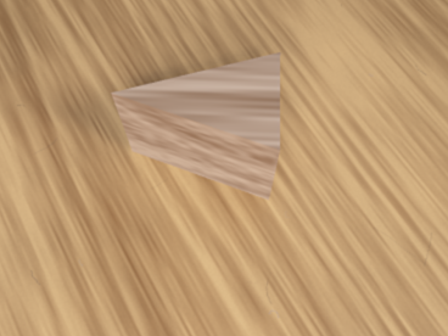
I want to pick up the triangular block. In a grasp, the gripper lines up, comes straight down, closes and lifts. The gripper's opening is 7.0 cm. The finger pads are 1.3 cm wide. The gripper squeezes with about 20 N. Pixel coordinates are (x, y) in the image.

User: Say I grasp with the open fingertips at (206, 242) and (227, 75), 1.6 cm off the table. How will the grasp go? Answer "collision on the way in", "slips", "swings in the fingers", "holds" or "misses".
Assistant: holds
